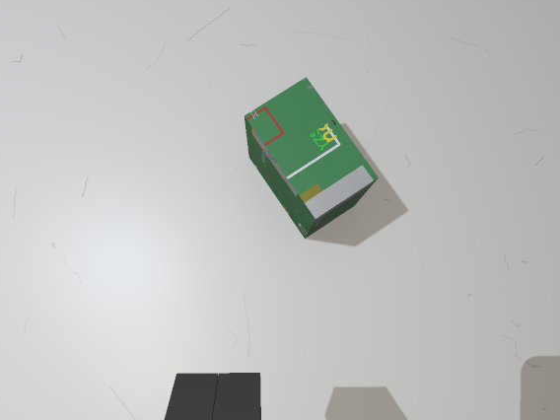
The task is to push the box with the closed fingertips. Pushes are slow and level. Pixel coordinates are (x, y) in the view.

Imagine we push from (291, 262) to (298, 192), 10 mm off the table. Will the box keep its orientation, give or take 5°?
No.
